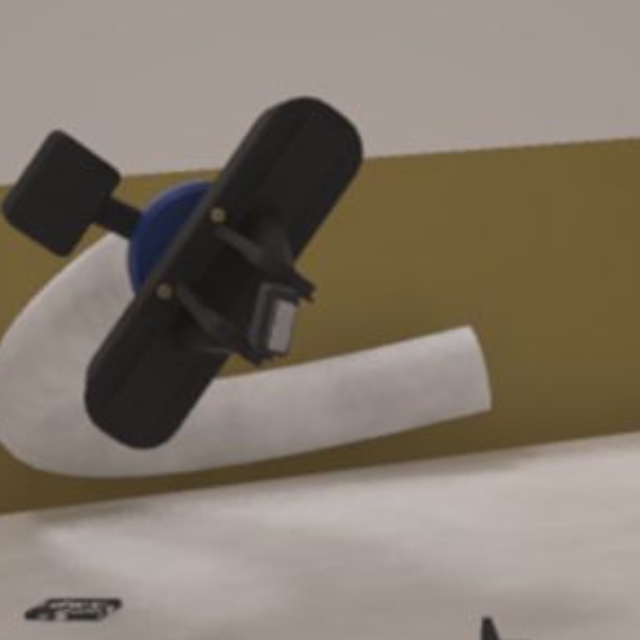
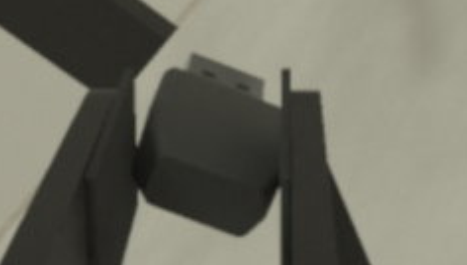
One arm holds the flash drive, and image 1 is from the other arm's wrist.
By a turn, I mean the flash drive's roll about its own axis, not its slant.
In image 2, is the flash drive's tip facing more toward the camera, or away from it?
Away
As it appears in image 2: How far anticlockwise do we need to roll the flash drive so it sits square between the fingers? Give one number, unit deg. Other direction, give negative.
22
